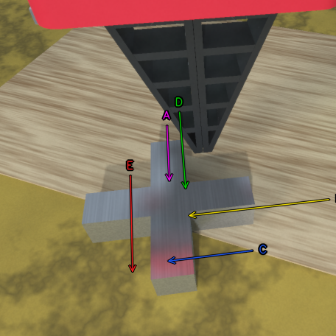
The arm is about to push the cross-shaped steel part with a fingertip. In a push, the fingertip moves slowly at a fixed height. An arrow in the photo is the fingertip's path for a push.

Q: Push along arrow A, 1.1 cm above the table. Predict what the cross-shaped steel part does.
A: It slides along with almost no turn.
